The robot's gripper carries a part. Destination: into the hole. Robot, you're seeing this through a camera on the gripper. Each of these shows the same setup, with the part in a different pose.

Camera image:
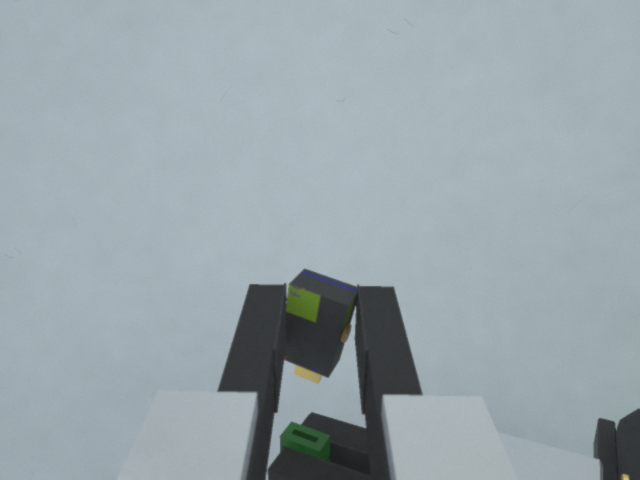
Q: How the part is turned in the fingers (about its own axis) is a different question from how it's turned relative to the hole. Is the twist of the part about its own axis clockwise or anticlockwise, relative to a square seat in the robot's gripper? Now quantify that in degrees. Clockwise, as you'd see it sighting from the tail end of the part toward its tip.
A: 21 deg clockwise
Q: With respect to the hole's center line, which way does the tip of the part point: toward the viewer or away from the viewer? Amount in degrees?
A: 4 deg away
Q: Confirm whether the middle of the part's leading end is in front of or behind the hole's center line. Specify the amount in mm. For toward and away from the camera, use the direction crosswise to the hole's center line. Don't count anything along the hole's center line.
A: 6.0 mm behind
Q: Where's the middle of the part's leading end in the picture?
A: [307, 377]
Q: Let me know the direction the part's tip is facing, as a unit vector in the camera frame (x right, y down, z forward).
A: [-0.16, 0.89, 0.42]
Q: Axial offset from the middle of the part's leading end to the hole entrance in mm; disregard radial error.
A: 21.1 mm

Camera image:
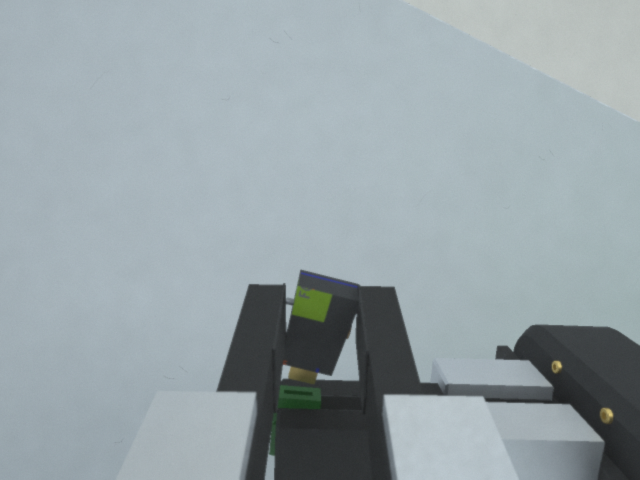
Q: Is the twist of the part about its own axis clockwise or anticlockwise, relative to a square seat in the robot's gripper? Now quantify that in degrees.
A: 1 deg clockwise
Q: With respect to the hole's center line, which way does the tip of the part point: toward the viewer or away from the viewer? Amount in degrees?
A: 8 deg away
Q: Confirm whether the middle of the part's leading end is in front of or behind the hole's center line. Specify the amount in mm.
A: 1.3 mm behind
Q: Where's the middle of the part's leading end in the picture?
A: [301, 379]
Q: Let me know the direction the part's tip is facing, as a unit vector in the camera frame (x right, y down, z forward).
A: [-0.26, 0.90, 0.35]
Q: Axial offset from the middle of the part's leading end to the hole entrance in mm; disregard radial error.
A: 4.5 mm

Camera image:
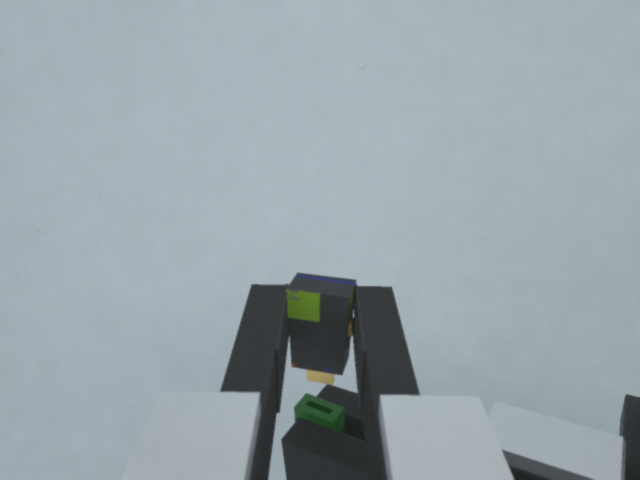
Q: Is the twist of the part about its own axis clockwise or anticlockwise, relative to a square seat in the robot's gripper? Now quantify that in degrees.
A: 14 deg clockwise
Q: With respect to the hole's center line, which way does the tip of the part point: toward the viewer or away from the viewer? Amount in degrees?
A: 3 deg toward
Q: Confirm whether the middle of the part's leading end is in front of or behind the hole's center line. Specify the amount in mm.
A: 1.2 mm behind
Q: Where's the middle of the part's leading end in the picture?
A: [320, 381]
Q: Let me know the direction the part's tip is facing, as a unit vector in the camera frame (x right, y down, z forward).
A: [-0.01, 0.93, 0.38]
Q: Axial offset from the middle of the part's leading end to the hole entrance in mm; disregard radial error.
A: 11.0 mm

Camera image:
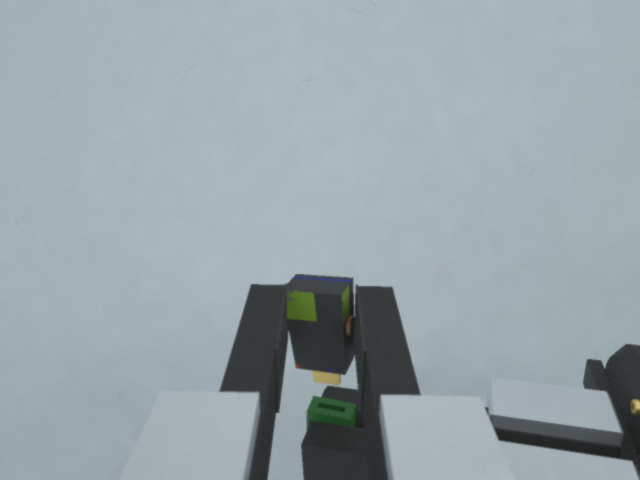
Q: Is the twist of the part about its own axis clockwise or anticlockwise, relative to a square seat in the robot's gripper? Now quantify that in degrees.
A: 19 deg clockwise
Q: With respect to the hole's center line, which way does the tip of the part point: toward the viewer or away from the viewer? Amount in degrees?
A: 1 deg toward
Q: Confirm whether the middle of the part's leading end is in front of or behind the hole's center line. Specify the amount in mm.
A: 0.4 mm behind
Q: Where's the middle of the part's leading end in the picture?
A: [327, 381]
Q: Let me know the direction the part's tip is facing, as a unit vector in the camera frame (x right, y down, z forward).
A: [0.09, 0.93, 0.35]
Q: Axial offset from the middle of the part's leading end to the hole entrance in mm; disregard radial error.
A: 10.8 mm
